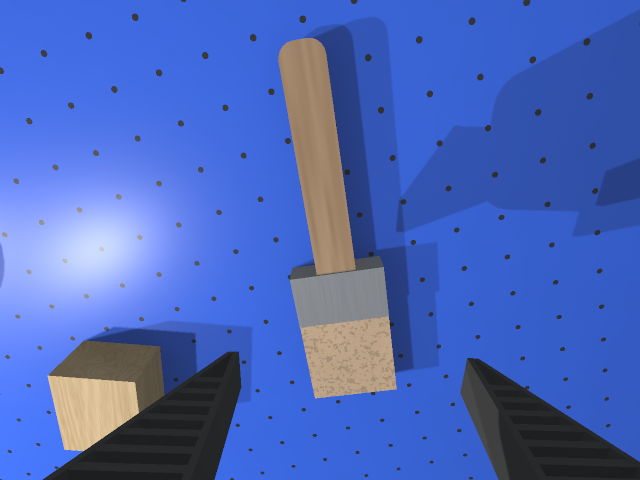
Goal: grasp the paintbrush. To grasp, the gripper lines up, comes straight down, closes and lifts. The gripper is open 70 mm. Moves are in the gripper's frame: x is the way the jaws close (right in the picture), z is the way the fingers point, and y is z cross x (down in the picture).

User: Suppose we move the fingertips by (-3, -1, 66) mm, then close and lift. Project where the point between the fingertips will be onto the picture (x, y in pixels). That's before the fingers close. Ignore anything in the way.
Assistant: (335, 276)

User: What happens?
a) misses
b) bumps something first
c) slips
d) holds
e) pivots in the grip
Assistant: d

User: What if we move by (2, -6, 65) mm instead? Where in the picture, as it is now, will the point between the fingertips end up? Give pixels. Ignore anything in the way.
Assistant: (346, 268)

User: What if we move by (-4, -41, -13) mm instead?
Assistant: (348, 270)

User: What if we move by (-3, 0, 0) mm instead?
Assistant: (342, 372)

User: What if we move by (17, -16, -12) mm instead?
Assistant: (420, 359)

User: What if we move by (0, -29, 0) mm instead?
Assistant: (356, 291)

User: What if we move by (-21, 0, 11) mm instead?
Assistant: (287, 349)
